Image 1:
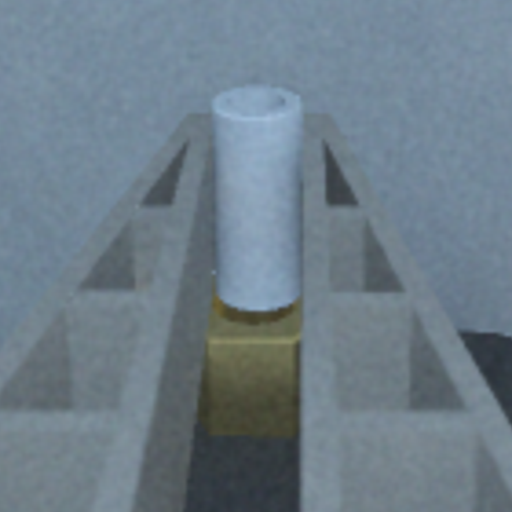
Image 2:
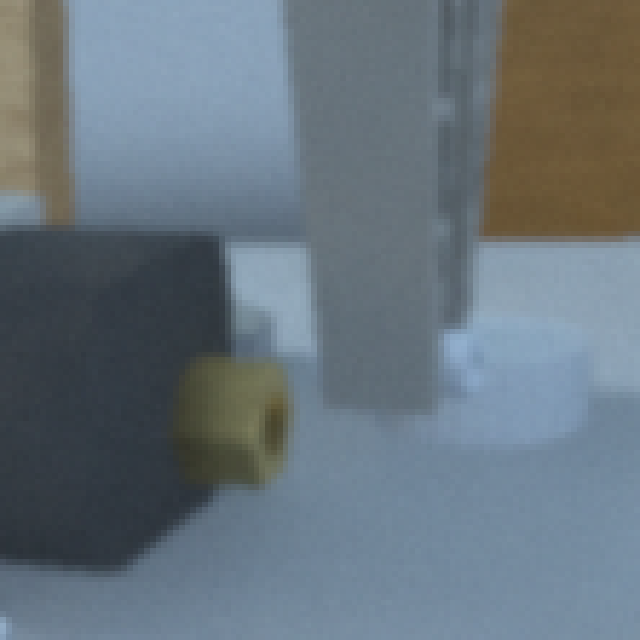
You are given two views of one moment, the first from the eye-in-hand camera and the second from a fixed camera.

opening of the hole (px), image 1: [254, 302]
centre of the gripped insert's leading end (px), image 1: [259, 287]
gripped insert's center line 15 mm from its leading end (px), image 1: [257, 155]
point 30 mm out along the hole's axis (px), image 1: [252, 55]
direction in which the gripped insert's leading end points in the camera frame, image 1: [0.00, 0.96, 0.29]
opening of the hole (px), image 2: [274, 425]
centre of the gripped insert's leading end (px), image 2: [325, 357]
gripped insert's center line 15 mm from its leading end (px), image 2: [431, 363]
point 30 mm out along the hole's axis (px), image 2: [484, 442]
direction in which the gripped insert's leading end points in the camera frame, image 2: [-0.92, -0.08, 0.39]
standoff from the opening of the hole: 7.8 mm
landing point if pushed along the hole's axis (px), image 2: [271, 354]
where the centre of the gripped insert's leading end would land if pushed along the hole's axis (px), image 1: [259, 353]

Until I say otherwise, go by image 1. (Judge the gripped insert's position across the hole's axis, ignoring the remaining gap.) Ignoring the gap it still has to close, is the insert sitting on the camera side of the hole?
Yes

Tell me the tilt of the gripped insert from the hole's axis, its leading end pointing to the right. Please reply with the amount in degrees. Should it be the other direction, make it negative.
0

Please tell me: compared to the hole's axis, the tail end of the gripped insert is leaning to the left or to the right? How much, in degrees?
0°
